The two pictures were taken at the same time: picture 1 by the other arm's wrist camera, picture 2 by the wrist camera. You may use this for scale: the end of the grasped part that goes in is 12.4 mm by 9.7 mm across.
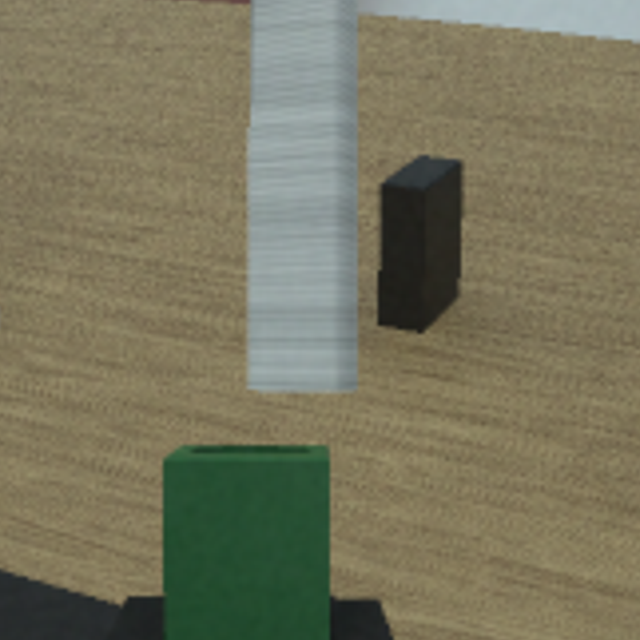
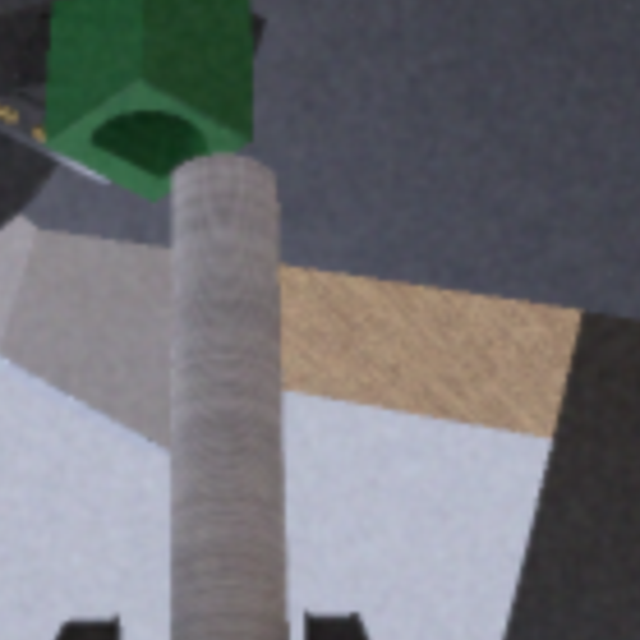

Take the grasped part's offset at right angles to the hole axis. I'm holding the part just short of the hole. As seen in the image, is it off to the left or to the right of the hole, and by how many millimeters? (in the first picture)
To the right, 6 mm
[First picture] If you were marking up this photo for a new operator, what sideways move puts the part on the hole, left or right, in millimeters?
Left, 6 mm
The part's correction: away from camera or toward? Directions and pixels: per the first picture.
Toward the camera.
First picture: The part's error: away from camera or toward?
Away from the camera.
